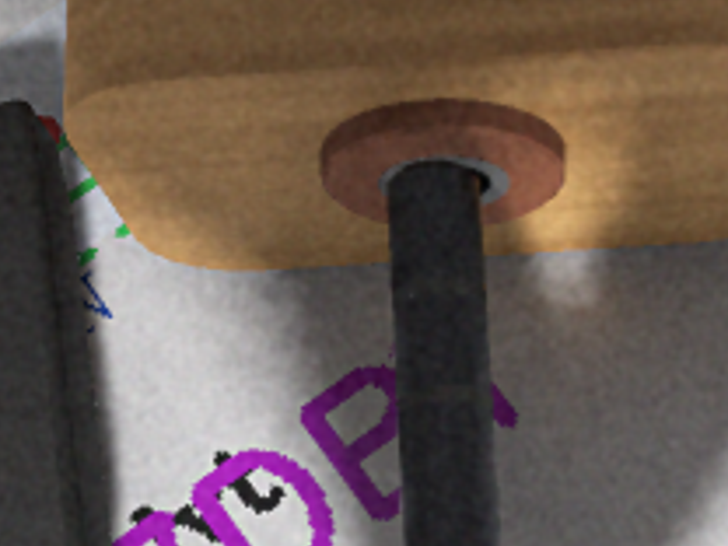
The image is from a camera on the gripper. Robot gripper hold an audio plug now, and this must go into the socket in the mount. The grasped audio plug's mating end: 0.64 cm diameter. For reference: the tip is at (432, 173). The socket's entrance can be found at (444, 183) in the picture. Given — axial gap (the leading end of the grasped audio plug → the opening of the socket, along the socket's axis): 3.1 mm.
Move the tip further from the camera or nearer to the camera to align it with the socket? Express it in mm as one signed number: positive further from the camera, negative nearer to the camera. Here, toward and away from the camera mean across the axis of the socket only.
9
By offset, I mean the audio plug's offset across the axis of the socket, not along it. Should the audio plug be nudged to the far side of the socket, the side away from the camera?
Yes
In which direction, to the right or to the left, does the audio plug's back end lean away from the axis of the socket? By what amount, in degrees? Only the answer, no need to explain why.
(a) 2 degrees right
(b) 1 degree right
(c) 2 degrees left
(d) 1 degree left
a
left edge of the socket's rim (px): (396, 183)
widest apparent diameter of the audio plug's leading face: 65 px
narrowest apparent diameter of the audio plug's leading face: 27 px
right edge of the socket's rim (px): (491, 182)
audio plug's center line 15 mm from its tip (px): (443, 380)
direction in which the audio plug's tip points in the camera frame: [-0.07, -0.95, 0.29]
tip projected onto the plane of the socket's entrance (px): (431, 131)
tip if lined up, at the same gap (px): (444, 223)
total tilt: 2 degrees
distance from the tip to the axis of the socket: 9 mm
